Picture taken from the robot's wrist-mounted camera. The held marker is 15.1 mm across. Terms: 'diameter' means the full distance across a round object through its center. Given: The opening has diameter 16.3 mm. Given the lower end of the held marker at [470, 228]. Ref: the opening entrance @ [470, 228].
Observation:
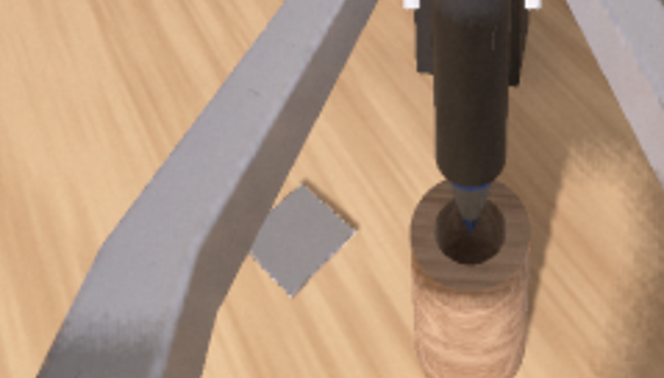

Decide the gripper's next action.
It's lined up and straight, so push it straight in.
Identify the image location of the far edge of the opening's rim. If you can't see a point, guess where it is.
[470, 195]
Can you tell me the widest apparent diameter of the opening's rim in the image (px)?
72 px
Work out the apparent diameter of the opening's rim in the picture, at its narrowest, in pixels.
69 px
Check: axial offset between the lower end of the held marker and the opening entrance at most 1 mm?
Yes
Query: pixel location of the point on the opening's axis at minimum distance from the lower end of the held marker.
[470, 228]
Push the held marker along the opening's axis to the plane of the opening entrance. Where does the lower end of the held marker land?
[470, 228]
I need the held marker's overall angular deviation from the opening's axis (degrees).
0 deg
